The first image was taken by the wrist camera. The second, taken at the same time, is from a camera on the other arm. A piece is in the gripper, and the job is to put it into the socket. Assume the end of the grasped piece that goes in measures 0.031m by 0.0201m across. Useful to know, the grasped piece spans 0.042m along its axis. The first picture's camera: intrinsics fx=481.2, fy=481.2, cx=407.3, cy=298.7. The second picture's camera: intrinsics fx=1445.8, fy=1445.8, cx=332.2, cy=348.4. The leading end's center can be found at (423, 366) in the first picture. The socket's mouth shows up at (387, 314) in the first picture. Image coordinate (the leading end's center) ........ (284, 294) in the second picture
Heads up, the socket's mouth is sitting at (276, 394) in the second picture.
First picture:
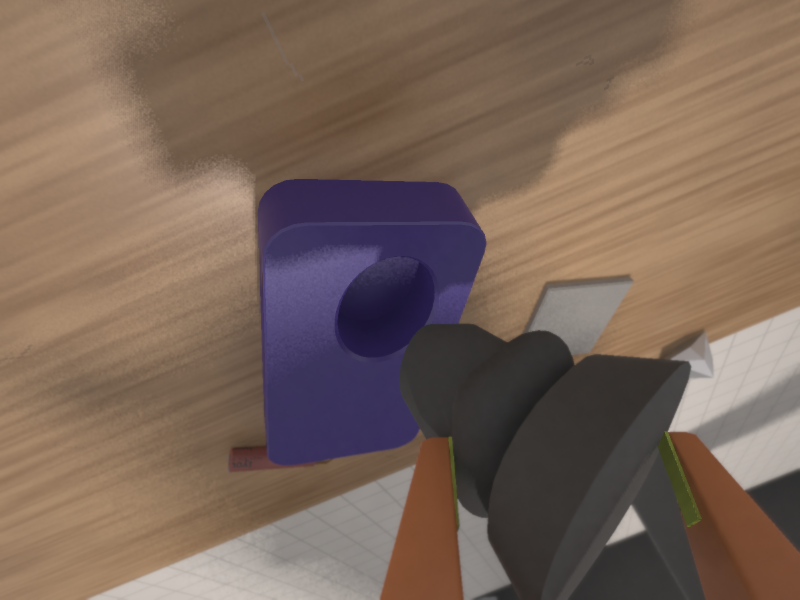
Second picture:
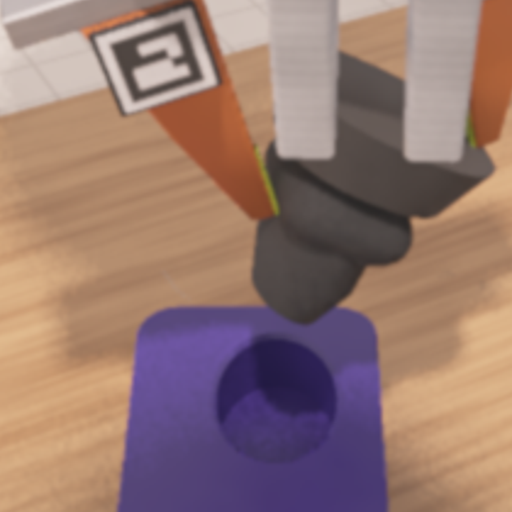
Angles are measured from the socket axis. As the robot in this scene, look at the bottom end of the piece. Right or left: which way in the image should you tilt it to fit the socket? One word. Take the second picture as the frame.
right
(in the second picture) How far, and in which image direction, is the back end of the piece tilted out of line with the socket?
26.4° to the right
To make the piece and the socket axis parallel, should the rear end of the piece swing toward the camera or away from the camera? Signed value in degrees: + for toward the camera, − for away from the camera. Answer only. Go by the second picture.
15.3
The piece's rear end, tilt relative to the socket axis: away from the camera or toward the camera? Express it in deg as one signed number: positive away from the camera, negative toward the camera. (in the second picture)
15.3
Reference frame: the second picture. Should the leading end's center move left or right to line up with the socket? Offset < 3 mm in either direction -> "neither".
neither
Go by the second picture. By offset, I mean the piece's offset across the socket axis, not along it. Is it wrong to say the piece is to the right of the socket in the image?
No
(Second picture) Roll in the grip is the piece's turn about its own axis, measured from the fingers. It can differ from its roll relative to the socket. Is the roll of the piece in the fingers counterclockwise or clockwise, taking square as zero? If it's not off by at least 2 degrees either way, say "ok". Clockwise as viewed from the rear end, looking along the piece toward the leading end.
Counterclockwise
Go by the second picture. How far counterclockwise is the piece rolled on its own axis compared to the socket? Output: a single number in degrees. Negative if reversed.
8.3
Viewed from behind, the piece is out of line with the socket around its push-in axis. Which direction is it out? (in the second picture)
Counterclockwise
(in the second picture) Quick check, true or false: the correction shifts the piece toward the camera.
True
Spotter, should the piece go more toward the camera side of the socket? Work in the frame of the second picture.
Yes
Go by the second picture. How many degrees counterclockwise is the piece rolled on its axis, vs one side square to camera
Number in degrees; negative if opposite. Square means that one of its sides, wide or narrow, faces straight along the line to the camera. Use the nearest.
23.6
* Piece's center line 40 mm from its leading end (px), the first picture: (603, 488)
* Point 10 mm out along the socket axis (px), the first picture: (397, 345)
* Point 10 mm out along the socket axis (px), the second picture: (276, 358)
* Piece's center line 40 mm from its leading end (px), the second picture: (381, 115)
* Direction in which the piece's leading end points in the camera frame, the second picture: [-0.45, 0.80, 0.40]
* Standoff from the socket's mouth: 0.0214 m
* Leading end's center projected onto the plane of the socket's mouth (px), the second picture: (284, 374)
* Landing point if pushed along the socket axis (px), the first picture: (397, 296)
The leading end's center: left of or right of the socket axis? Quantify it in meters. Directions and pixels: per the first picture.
Right, 0.0038 m
